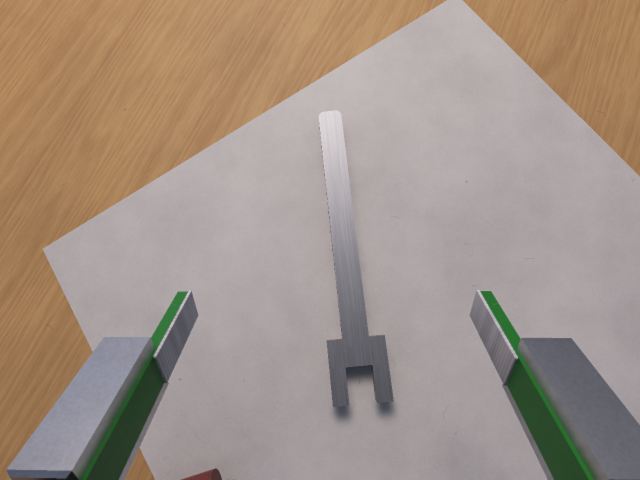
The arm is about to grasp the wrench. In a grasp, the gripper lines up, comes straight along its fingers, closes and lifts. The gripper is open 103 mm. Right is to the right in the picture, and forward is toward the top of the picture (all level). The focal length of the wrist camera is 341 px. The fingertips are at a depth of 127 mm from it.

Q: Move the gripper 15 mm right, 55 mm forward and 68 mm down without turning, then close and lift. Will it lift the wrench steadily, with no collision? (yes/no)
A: yes

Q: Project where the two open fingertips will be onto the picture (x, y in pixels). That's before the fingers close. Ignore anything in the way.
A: [271, 217] and [443, 215]

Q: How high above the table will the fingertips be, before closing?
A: 10 mm

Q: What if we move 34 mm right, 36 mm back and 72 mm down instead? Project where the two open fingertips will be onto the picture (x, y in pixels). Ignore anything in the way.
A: [301, 374] and [489, 375]

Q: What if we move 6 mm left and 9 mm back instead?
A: [177, 328] and [458, 328]
